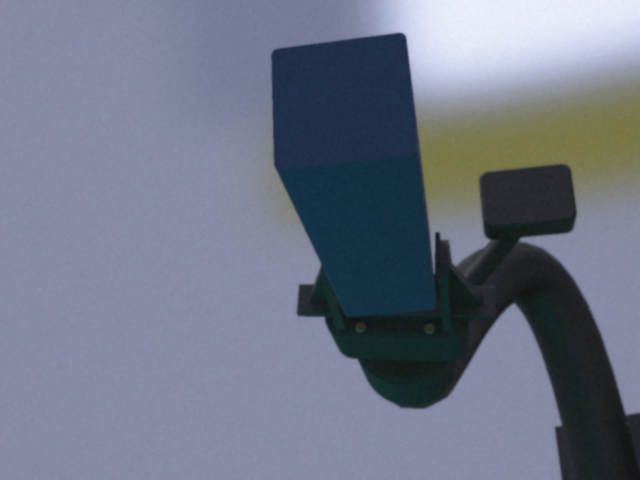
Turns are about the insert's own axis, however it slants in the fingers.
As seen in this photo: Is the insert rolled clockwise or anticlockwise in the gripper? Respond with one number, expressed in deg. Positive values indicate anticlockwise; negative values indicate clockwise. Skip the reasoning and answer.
6
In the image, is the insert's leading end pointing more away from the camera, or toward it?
Toward
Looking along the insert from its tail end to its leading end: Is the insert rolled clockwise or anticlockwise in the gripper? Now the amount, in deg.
Clockwise, 6°
